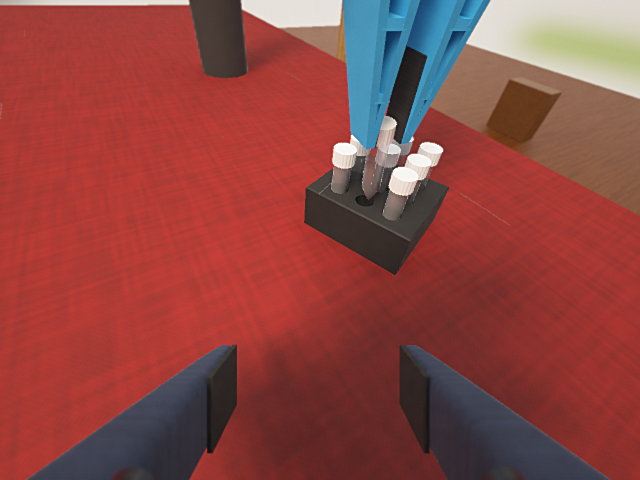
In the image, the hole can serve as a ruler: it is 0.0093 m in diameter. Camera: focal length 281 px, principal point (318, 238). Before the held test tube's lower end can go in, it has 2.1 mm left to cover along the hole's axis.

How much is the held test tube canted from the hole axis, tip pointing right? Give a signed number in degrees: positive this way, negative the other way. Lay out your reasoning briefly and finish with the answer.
Tip at (368, 197)
30 mm back along its center line: (378, 145)
If it were straight, that would be at (382, 141)
The difference has a component of 3.7 px left
At about 2.4 px/mm, that's 3.7 / 2.4 = 1.5 mm
Its back end leans asin(1.5 / 30) = 3° that way, so its tip points right
=> +3
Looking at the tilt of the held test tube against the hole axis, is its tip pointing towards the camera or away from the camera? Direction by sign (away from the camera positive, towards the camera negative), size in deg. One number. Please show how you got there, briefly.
If it were straight, the held test tube would be seen about 53° from end-on
It's seen about 47° from end-on
Its back end leans 53 - 47 = 6° towards the camera, so its tip points away from the camera
=> +6
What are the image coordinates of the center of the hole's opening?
(364, 200)
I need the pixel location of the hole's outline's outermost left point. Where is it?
(355, 198)
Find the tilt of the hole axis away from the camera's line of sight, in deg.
53
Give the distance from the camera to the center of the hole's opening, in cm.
14.6 cm
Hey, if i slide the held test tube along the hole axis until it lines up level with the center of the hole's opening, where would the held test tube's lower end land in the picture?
(367, 201)
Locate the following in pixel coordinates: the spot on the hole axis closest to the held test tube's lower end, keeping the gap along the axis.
(365, 197)
